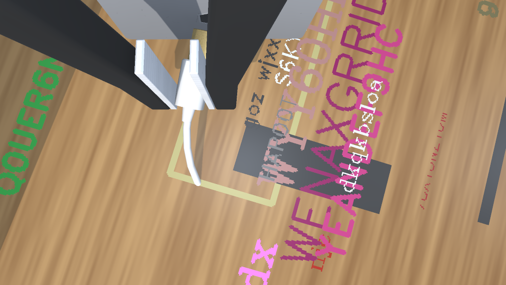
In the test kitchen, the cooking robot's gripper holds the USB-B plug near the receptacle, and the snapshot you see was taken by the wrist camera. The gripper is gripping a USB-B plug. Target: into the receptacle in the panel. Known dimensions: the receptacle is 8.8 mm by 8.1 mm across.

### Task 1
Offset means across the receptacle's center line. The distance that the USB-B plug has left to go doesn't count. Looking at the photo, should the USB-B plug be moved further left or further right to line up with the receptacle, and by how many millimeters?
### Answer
Further right, 2.8 mm

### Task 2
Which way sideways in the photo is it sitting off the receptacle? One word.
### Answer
left

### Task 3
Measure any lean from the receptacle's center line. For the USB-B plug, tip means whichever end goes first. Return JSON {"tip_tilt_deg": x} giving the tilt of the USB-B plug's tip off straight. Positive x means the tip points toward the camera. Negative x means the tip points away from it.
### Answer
{"tip_tilt_deg": 14}

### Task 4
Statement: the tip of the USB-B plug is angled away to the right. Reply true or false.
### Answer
true
